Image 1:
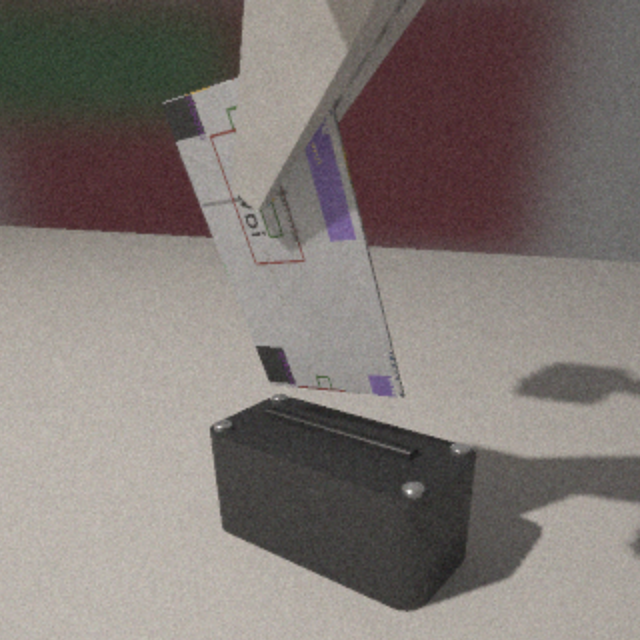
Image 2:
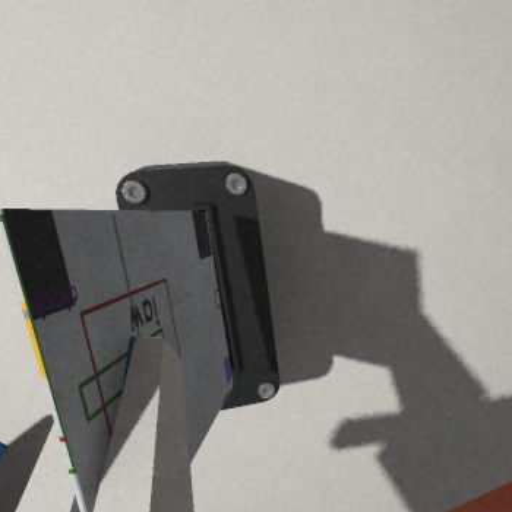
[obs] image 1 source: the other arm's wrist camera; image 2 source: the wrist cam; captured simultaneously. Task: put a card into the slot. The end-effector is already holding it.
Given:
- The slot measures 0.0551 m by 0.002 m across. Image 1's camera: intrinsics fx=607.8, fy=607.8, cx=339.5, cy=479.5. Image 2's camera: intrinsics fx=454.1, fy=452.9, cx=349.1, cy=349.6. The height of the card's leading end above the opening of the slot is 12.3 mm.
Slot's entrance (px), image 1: (336, 426)
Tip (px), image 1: (332, 390)
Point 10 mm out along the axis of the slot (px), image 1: (336, 398)
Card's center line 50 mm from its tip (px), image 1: (281, 232)
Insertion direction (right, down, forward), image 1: [0.01, 0.87, 0.50]
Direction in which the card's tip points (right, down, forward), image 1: [0.27, 0.77, 0.57]
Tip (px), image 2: (219, 303)
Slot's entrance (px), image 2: (218, 296)
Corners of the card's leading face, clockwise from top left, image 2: (204, 216), (207, 216), (233, 381), (230, 381)
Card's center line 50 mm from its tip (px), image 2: (162, 351)
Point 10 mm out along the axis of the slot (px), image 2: (219, 305)
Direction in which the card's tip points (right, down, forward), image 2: [-0.05, -0.29, 0.96]
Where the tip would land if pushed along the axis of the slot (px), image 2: (217, 291)
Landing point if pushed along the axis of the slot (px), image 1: (332, 425)
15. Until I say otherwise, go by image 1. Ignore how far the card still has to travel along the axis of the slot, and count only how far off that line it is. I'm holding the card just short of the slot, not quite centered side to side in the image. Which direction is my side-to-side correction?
Rightward.
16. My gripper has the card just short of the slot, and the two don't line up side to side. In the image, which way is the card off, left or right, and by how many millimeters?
Left, 1 mm
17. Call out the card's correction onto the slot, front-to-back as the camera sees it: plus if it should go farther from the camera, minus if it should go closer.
-1 mm
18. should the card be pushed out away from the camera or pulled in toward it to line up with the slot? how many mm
pulled in toward the camera, 1 mm
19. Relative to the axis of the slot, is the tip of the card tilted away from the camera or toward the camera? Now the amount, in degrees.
Away, 6°
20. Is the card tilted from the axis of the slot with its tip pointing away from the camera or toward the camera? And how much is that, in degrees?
Away, 6°
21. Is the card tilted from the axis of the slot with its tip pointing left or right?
Right
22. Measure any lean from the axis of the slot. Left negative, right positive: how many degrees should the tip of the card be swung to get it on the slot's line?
-15°
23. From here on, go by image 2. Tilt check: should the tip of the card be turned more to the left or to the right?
left
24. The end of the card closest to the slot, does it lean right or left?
It leans right.
